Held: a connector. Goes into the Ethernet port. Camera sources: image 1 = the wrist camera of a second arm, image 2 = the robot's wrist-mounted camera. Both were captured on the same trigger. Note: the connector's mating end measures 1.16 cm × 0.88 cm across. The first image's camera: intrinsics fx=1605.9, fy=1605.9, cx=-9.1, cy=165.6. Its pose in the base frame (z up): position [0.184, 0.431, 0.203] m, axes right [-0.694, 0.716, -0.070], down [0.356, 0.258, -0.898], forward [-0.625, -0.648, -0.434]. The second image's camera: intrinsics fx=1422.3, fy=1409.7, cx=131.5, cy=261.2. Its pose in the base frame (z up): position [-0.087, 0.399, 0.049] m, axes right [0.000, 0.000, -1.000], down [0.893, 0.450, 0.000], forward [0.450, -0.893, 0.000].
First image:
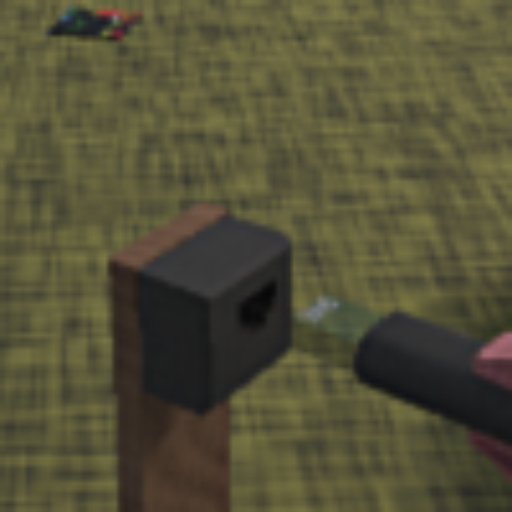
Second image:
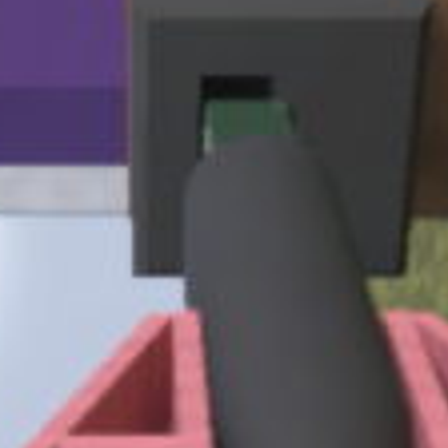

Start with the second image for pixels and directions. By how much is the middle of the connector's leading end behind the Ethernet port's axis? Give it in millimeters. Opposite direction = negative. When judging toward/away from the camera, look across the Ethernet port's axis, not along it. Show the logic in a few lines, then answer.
The second image: tip at (243, 162), Ethernet port at (234, 134)
The first image: tip at (309, 319), Ethernet port at (257, 305)
Let g be the gap along the axis, d the offset away from the second image's camera, and s the offset to the right in the second image
s ≈ 0.3 mm
In the second image it looks 2.5 mm out along the axis: 0.37 g + 0.93 d = 2.5
In the first image it looks 10.0 mm out along the axis: 0.87 g - 0.34 d + 0.37 s = 10.0
Solving: g = 10.7 mm, d = -1.6 mm
Answer: -1.6
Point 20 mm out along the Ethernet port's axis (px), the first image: (345, 339)
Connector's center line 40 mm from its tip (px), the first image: (502, 394)
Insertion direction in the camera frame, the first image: [-0.72, -0.26, 0.65]
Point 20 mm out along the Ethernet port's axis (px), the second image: (250, 224)
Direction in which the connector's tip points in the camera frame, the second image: [0.00, -0.45, 0.89]
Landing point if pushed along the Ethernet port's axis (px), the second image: (235, 118)
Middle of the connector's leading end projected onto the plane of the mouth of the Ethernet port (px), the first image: (262, 302)
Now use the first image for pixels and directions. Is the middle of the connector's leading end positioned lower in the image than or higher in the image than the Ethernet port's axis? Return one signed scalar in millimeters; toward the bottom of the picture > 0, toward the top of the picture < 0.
-1.0
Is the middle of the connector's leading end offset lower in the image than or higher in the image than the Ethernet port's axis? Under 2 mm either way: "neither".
neither
